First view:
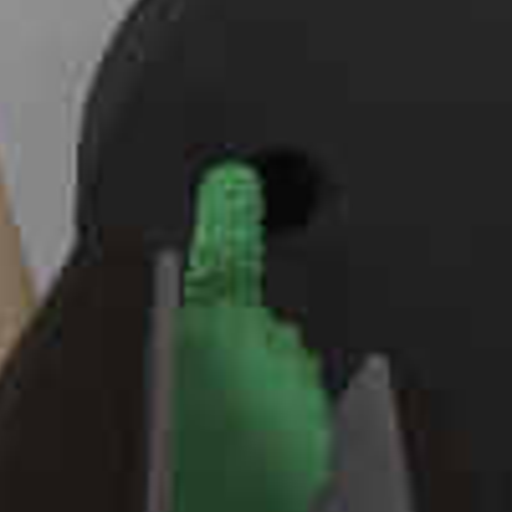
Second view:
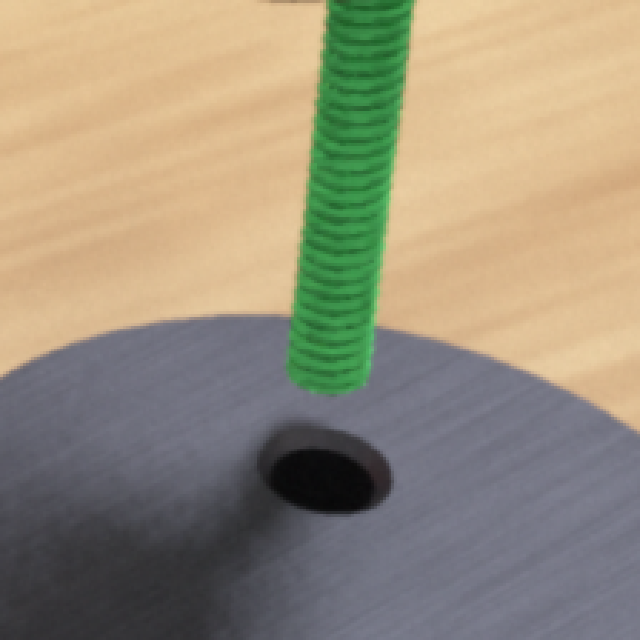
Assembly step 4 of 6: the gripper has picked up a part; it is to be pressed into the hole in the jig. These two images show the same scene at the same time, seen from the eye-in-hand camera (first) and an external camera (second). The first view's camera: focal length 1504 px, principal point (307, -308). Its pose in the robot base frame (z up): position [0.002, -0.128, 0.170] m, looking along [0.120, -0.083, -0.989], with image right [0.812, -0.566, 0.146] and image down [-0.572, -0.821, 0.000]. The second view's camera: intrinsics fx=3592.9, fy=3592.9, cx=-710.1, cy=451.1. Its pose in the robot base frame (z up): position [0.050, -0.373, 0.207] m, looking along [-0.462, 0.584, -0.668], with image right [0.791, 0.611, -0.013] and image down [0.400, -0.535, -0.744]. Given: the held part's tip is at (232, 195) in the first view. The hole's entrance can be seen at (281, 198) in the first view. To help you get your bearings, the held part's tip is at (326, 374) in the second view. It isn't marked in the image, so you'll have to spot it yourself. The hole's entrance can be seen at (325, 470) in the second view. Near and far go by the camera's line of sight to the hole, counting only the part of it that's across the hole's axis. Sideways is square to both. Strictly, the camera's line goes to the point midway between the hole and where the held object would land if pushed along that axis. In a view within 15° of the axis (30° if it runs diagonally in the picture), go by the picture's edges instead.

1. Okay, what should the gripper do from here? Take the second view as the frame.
Swing the part's rear end 5 deg to the right and 5 deg toward the viewer, pivoting on its tip. Move the part 1.5 mm to the right and 5.2 mm toward the viewer. Then slide it straight in.
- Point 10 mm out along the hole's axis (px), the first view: (296, 236)
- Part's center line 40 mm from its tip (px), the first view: (215, 421)
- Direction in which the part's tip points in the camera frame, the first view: [-0.02, -0.02, 1.00]
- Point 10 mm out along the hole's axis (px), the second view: (350, 365)
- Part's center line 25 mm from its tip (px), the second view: (362, 72)
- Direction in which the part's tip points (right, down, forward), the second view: [0.07, 0.81, 0.58]
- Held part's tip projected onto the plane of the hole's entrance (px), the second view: (315, 421)
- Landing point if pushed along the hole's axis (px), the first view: (227, 178)

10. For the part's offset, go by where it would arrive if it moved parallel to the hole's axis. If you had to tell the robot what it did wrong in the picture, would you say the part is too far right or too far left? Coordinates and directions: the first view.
I'd say it's too far left.

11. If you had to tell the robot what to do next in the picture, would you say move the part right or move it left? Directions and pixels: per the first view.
I'd say move it right.
